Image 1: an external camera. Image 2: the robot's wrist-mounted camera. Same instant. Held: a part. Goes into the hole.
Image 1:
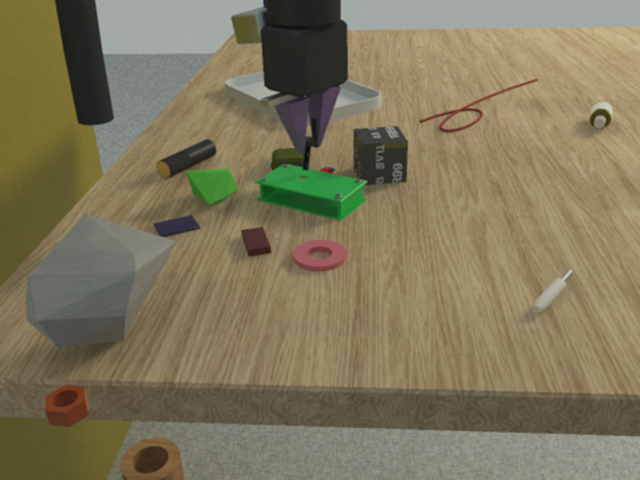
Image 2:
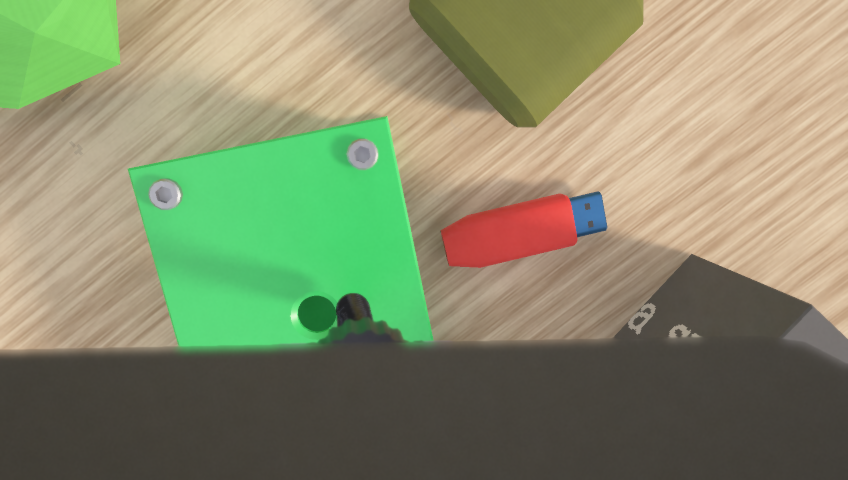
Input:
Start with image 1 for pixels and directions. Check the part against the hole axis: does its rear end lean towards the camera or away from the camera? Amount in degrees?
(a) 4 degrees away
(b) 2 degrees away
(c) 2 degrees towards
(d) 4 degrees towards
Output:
b

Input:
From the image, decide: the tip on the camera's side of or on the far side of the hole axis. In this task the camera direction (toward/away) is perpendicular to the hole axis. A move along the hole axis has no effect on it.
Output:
Far side

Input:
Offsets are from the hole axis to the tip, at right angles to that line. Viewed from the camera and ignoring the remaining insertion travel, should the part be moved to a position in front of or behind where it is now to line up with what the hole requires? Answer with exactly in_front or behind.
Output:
in_front

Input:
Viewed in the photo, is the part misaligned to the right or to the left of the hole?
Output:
Right

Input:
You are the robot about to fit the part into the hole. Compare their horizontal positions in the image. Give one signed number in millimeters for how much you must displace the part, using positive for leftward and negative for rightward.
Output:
+2.9 mm

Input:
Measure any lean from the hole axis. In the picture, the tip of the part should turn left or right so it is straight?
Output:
right

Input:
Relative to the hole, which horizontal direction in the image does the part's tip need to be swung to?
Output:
Right
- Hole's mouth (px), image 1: (302, 177)
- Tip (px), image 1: (305, 169)
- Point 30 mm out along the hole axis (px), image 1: (301, 144)
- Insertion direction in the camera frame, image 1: [0.02, 0.88, 0.48]
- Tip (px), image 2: (352, 308)
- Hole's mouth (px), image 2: (316, 315)
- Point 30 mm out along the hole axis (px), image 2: (290, 382)
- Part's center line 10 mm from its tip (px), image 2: (356, 330)
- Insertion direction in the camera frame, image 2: [-0.06, -0.18, 0.98]
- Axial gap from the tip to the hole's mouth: 4.7 mm
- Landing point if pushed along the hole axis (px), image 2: (354, 300)
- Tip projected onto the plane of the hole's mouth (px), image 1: (305, 174)

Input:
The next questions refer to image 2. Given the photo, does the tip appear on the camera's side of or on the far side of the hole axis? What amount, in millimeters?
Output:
4.5 mm to the camera's side

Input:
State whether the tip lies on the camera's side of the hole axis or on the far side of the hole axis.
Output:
Camera's side

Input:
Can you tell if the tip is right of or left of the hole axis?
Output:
Right

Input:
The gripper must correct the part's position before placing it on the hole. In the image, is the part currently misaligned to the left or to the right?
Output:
To the right
